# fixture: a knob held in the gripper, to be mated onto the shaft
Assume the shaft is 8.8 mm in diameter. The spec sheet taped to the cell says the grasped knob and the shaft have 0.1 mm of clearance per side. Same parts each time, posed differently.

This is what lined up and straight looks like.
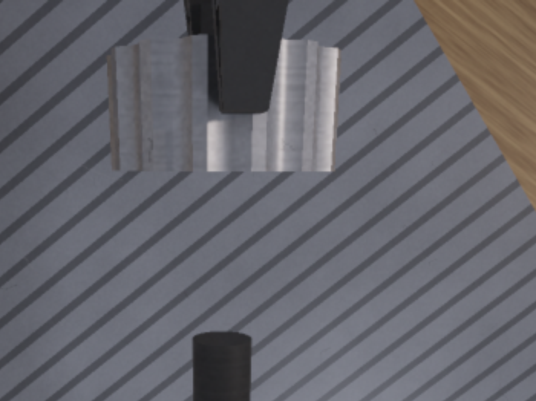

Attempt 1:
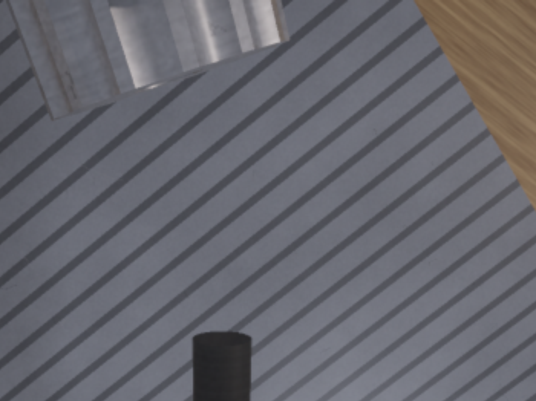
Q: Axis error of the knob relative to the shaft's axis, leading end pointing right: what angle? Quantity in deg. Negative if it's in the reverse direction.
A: 17.3
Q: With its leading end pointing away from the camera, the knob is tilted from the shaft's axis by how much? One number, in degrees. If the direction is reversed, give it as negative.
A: 6.0
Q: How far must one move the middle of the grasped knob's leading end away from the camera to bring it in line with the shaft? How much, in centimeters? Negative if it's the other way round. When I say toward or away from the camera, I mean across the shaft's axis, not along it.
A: 0.66
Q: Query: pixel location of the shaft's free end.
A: (222, 338)
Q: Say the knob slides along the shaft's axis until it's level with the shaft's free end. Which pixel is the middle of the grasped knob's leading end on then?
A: (173, 350)

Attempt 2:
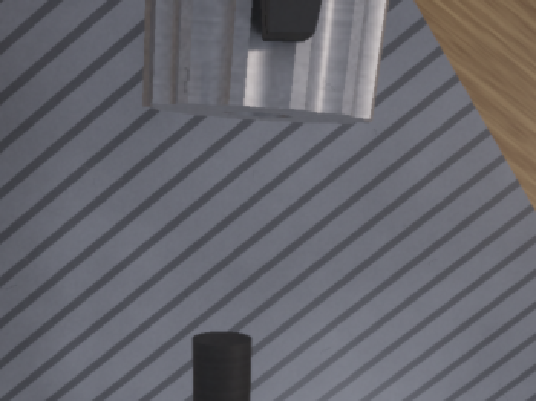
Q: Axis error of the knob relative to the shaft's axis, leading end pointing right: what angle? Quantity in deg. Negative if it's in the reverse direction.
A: -3.7
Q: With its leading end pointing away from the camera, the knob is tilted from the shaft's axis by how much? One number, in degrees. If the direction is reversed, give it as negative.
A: 1.1
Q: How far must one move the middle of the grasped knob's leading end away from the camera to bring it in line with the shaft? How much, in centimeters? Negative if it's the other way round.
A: 0.04
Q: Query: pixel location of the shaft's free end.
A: (222, 338)
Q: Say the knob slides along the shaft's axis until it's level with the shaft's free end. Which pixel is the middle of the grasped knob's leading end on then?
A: (252, 339)

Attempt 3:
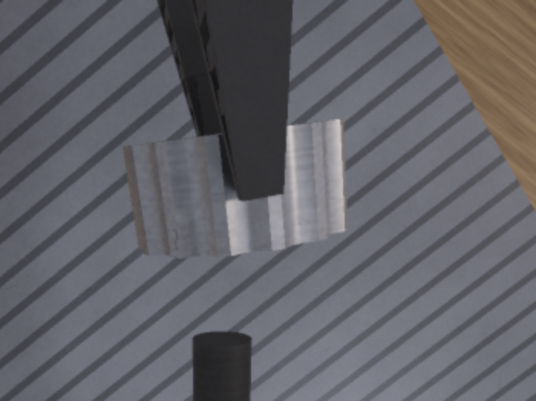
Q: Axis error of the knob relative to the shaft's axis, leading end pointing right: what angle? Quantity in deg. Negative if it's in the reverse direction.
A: 6.8
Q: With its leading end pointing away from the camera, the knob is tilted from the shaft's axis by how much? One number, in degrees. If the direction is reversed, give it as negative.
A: 3.1
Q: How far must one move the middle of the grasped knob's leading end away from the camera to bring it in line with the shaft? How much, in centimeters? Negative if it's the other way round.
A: -0.27
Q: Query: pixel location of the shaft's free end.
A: (222, 338)
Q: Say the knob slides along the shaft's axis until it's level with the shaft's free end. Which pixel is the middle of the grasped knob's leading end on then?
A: (240, 333)

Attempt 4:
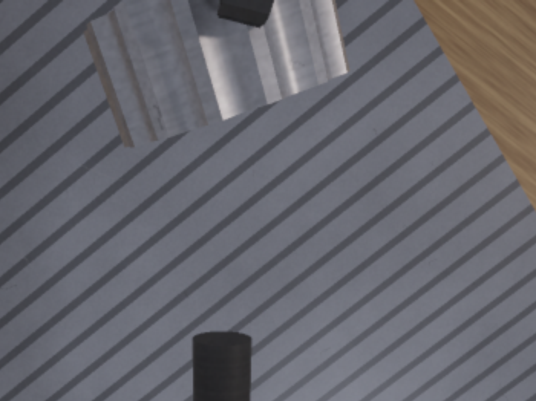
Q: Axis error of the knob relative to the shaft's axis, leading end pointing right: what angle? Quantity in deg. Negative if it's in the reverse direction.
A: 17.9
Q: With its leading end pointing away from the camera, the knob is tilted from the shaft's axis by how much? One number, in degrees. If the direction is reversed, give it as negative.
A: 7.4
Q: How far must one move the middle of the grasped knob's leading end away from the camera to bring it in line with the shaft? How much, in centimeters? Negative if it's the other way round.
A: 0.21
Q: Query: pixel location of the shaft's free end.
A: (222, 338)
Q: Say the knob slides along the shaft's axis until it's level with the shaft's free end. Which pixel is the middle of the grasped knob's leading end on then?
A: (231, 342)

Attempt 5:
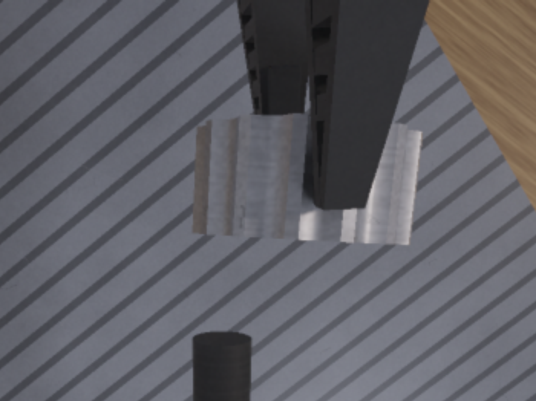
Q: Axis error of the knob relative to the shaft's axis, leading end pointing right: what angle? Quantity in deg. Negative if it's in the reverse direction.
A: -2.4
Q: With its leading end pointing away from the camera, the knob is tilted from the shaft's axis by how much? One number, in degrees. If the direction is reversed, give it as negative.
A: -5.2
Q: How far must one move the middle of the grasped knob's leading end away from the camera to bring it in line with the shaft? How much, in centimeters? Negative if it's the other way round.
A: -0.11
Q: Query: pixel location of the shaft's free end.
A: (222, 338)
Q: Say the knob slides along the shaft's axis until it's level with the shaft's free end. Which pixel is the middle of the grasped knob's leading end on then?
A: (294, 338)

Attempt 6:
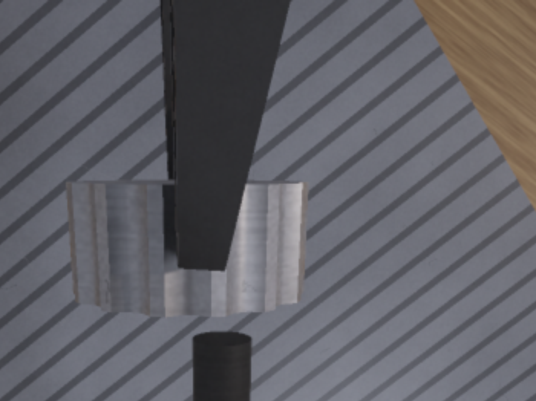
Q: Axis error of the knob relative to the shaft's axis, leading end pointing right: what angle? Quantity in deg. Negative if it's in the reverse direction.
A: 0.0
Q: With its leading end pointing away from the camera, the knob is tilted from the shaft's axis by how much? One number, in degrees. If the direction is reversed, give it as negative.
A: 0.0
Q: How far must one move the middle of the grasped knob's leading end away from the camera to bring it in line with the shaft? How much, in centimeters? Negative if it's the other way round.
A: 0.76
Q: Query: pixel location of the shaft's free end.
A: (222, 338)
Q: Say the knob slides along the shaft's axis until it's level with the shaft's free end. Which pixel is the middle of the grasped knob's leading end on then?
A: (189, 352)

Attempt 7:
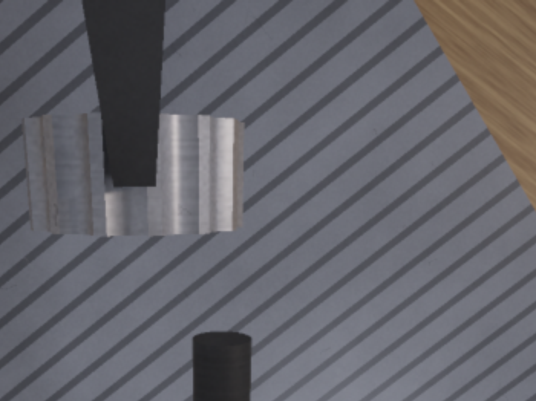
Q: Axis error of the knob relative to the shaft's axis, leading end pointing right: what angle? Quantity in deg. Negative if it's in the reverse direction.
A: 0.0
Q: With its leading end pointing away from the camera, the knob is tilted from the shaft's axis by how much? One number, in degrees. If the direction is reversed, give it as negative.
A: -0.4
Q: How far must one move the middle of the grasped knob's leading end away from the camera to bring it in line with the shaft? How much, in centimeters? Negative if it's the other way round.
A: -0.34
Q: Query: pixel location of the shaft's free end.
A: (222, 338)
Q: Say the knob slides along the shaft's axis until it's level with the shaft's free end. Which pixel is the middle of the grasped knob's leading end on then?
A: (141, 333)
